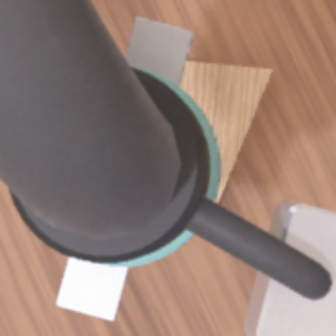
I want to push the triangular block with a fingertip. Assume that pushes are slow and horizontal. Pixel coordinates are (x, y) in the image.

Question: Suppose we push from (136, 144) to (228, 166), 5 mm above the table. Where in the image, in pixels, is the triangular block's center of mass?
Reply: (218, 119)

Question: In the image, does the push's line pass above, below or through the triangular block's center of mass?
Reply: Below it

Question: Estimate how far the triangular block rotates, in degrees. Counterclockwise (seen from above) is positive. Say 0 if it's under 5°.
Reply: 29
